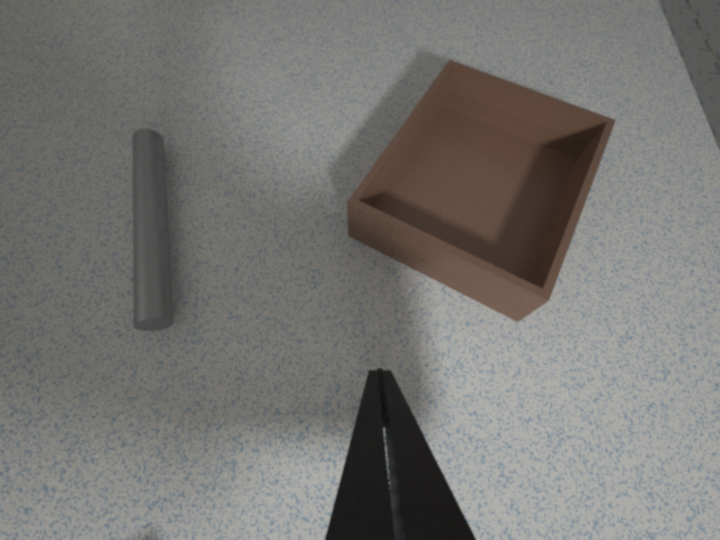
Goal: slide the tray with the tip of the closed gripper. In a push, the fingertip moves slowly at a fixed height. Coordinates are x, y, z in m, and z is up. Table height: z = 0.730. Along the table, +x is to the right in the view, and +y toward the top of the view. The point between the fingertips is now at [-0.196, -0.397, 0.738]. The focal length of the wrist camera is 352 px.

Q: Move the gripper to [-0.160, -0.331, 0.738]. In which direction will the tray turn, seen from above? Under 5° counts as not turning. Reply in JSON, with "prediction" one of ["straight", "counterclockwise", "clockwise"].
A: {"prediction": "straight"}
